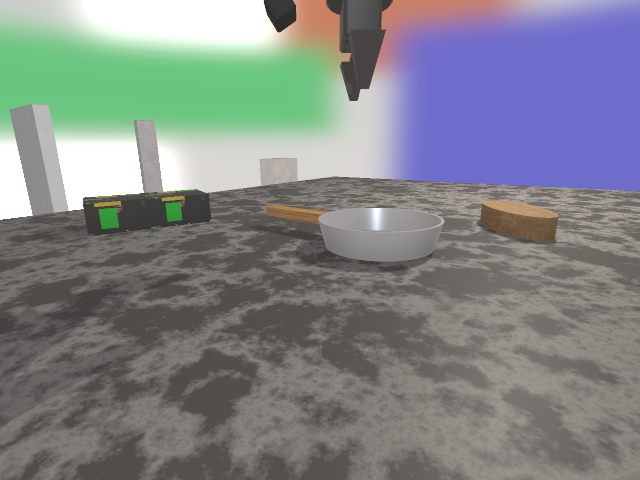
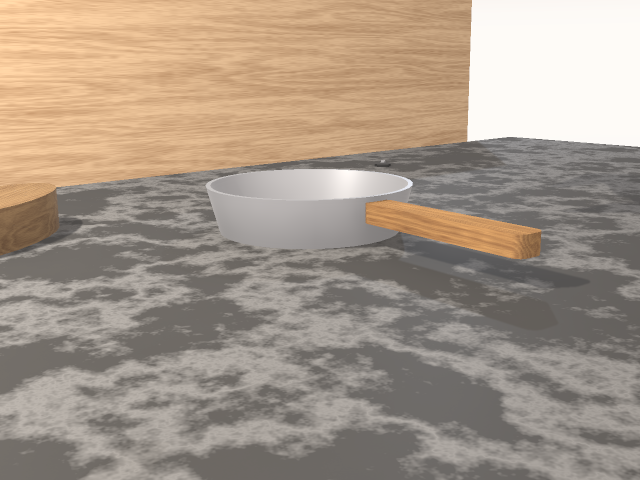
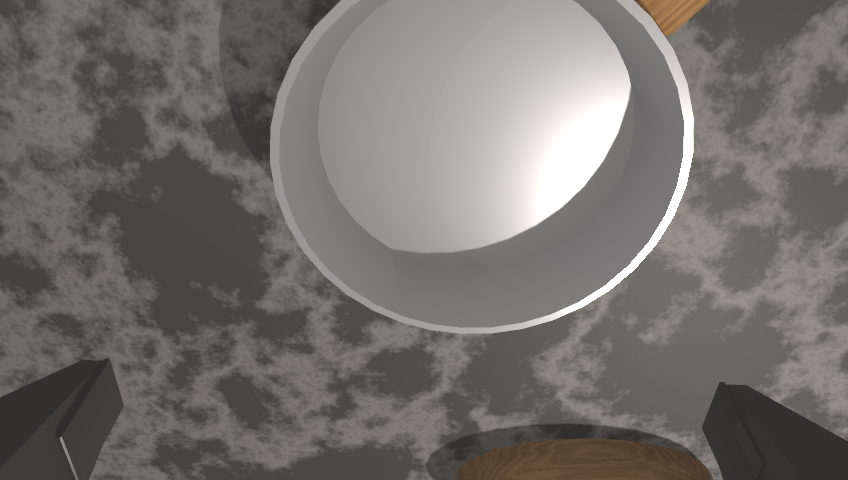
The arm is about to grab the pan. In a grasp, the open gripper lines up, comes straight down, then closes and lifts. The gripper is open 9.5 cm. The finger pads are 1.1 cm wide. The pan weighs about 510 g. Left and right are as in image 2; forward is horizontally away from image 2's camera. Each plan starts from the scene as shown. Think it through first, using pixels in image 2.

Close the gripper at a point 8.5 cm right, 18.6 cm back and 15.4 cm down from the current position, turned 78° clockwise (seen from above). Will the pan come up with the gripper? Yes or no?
Open fingertips: (436, 244) and (608, 243)
Their height above the table: 2.7 cm
Way in: clear.
The fingers overlap it by 0.5 cm from their tips.
They meet a corner or a slope.
That's too steep for friction to hold.
Answer: No

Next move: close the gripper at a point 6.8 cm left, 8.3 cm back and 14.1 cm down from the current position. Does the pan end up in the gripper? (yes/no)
Open fingertips: (238, 204) and (277, 181)
Their height above the table: 4.0 cm
Way in: clear.
Between the pads: nothing. They close 0.4 cm short of it.
Answer: no
